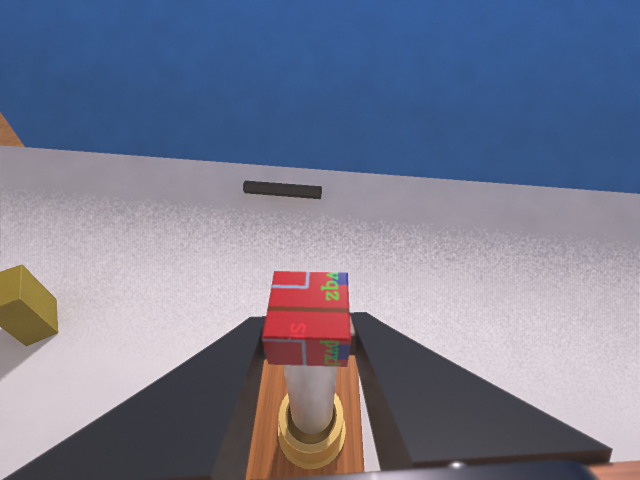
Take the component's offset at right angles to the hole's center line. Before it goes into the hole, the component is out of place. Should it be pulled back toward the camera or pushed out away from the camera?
Pulled back
